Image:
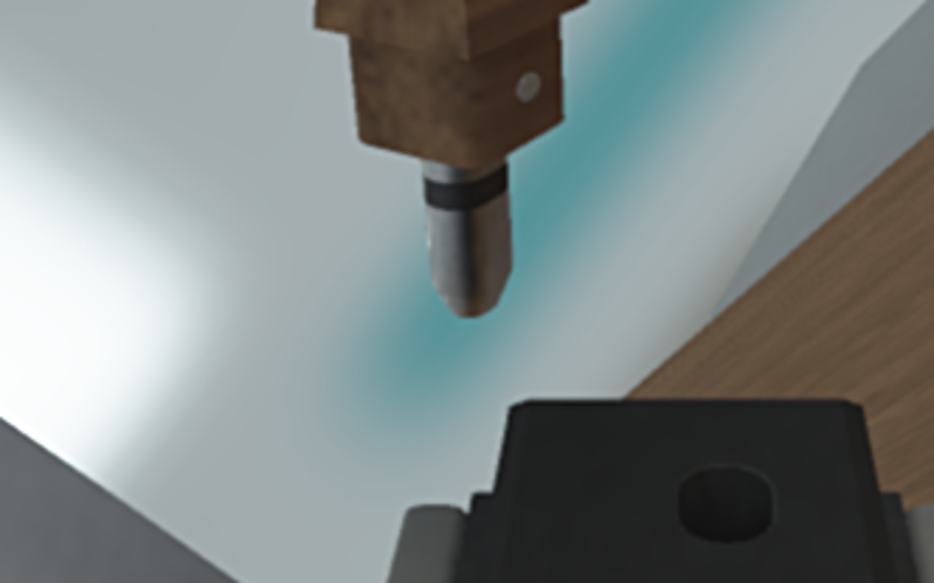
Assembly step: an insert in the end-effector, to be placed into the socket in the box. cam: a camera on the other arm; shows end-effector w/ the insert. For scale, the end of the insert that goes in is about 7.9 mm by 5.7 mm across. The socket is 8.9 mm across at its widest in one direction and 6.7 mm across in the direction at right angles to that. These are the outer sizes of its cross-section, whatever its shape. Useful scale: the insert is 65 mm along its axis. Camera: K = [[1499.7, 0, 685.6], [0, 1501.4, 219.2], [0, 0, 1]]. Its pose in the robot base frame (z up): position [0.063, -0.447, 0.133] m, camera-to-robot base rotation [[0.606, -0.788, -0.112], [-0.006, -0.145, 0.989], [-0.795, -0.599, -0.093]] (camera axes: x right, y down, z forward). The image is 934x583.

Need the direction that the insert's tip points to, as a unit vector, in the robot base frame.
[-0.76, 0.29, -0.58]

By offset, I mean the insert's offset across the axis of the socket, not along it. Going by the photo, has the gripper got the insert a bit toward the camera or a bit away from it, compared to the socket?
A bit away from the camera, 28 mm.

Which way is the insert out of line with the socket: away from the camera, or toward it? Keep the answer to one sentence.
It is out of line away from the camera.

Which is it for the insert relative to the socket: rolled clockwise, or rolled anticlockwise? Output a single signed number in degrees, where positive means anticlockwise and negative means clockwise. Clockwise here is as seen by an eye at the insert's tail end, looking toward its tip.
-29

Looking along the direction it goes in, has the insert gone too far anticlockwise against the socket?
No

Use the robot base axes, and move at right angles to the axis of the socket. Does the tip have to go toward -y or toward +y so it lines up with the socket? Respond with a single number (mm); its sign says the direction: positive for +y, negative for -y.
-26

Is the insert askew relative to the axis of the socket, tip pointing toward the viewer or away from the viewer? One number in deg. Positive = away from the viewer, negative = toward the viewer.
0
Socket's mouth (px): (725, 501)
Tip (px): (475, 306)
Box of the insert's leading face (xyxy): [451, 294, 498, 318]
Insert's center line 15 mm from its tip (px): (464, 144)
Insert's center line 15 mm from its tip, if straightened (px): (464, 144)
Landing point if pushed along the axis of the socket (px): (475, 314)
